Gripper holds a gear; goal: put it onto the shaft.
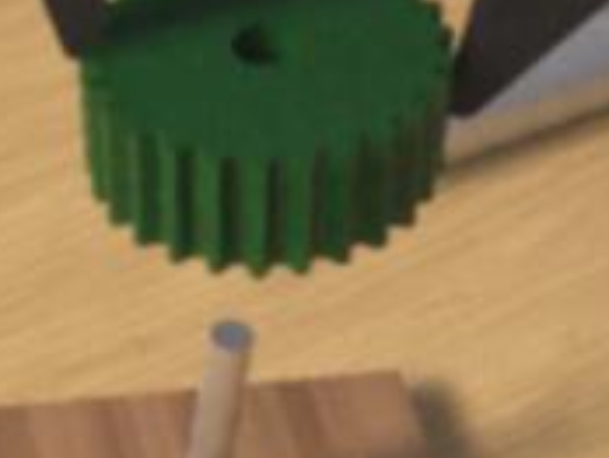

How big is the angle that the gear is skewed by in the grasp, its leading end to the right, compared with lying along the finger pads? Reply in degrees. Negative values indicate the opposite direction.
+12.9

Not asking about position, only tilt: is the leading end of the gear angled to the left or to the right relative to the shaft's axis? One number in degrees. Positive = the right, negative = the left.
+7.1

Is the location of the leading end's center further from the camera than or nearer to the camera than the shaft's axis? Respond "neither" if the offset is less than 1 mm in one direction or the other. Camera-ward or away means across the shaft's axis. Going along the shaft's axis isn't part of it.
neither
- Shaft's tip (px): [232, 335]
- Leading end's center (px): [263, 157]
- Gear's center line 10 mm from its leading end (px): [264, 97]
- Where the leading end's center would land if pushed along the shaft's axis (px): [232, 335]
